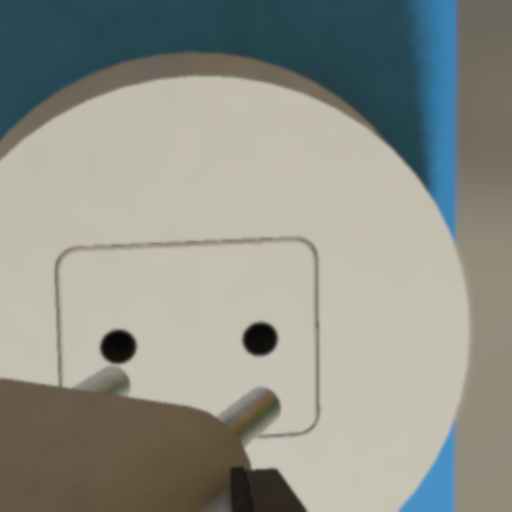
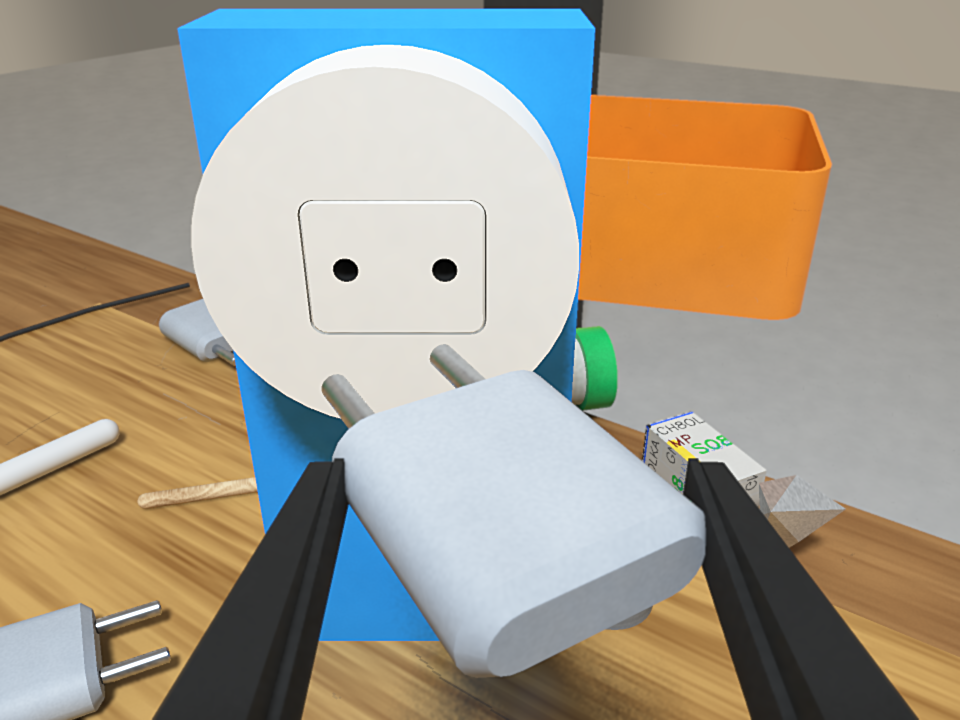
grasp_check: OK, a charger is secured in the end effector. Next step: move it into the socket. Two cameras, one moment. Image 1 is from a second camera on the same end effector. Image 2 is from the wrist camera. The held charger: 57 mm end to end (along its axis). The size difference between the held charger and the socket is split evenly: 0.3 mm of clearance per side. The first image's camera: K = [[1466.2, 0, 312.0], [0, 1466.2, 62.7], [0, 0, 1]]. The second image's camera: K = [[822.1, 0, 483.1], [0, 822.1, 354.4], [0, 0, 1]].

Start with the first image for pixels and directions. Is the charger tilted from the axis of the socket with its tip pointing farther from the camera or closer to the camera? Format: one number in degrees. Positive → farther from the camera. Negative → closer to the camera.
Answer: +4.7

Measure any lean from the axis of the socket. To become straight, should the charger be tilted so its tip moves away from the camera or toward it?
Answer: It should be tilted so its tip moves toward the camera.

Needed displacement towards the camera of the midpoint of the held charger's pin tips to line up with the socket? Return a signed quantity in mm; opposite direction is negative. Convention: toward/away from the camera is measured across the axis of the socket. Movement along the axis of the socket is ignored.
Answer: -5

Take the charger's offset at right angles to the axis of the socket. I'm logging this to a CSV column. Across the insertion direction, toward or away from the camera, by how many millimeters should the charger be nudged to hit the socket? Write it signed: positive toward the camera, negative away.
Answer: -5

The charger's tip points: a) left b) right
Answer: b

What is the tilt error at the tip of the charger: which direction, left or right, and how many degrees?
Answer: Right, 30.0°

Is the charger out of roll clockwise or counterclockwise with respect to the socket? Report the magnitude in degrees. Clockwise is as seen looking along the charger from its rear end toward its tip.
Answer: 0.0°

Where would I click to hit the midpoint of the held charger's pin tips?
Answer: [189, 392]

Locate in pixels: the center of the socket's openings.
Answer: [189, 342]

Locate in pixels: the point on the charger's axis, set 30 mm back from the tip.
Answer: [42, 497]

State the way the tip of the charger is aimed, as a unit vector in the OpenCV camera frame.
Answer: [0.39, -0.13, 0.91]

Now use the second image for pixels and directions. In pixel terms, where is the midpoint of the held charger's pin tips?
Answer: [388, 369]

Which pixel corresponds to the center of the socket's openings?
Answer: [395, 270]

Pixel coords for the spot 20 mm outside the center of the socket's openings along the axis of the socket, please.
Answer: [384, 317]

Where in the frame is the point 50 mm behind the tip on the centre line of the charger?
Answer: [565, 561]

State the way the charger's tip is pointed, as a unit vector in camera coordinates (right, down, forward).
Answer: [-0.50, -0.44, 0.74]

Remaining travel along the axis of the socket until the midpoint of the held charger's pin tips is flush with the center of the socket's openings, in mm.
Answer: 30 mm

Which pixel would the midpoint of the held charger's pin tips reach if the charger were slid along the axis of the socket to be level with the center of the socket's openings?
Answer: [403, 291]

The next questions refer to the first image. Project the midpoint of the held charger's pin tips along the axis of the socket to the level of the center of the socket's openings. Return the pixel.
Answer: [178, 311]

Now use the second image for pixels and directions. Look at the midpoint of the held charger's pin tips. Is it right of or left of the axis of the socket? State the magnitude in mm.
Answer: Right, 2 mm

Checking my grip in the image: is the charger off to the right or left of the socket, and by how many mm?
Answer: Right, 2 mm

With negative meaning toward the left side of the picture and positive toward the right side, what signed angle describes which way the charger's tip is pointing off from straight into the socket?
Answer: -29.6°

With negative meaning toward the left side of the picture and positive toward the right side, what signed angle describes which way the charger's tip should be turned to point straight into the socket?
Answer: +29.6°
